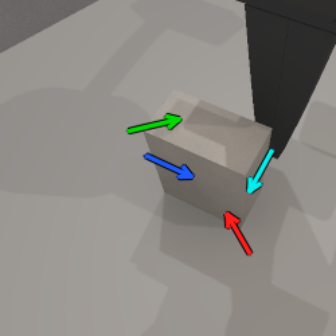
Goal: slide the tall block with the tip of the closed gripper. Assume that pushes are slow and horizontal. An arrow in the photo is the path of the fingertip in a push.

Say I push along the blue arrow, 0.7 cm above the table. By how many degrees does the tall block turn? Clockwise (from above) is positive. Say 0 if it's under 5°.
0
